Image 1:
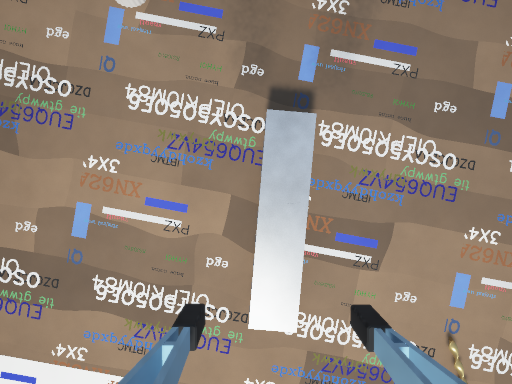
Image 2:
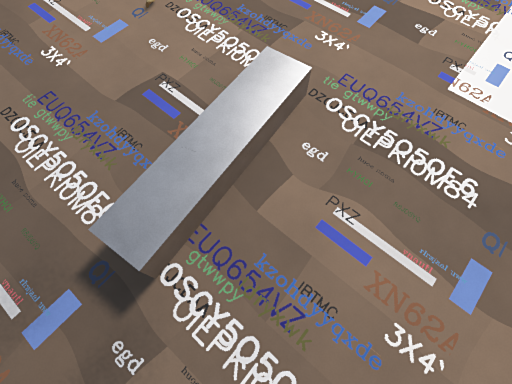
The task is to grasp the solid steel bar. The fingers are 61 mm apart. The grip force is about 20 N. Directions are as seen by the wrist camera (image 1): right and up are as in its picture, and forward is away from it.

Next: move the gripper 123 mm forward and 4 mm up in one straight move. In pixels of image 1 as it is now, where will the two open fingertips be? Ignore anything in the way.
(231, 246) and (301, 247)

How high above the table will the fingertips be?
37 mm

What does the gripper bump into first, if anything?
Nothing

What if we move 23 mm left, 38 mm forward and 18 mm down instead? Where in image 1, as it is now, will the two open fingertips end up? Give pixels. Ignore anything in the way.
(177, 316) and (286, 317)

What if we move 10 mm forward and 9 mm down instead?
(209, 323) and (342, 324)

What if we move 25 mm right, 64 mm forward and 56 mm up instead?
(262, 185) and (355, 186)

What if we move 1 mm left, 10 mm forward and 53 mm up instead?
(207, 189) and (339, 190)
